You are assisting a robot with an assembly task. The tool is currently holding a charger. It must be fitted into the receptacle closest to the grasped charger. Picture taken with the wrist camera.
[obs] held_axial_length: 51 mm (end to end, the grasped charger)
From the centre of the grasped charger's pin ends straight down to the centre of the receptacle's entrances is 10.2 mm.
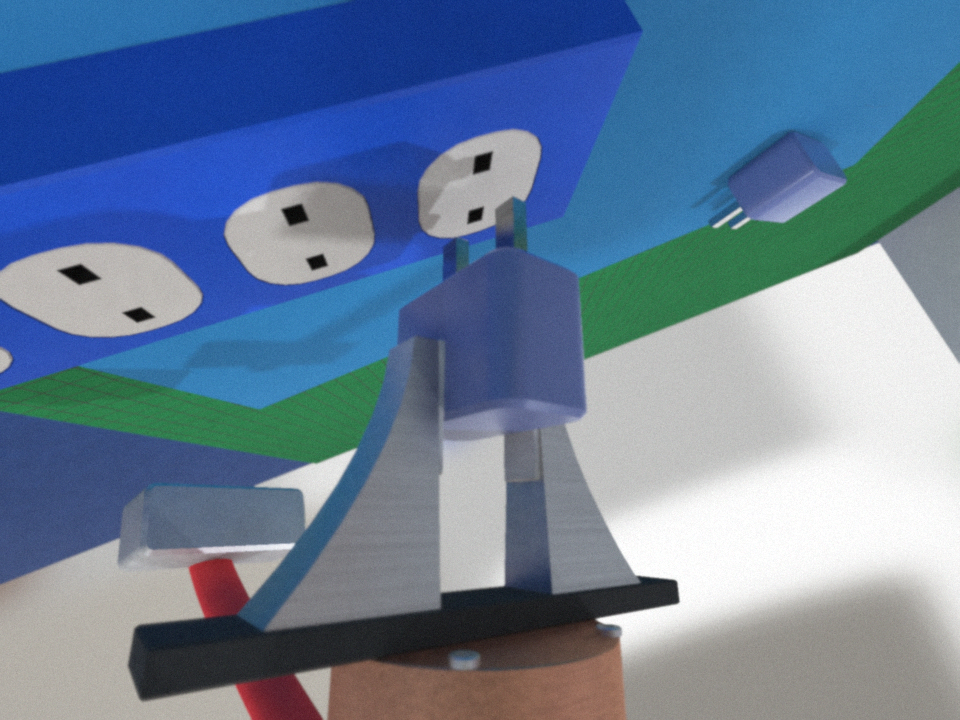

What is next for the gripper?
Swing the charger's back end 20 degrees right and 7 degrees to the far side, pivoting on its tip. Roll it 33 degrees counterclockwise, as seen from its back end. Move the charger 3 mm right and 3 mm to the far side. Then guide it straight in.
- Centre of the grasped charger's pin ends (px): (481, 224)
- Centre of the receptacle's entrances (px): (478, 191)
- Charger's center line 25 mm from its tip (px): (481, 318)
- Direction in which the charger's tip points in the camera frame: [0.00, -0.96, 0.29]
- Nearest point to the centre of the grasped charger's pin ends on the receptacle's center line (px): (493, 224)
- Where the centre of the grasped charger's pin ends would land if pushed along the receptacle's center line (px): (466, 190)
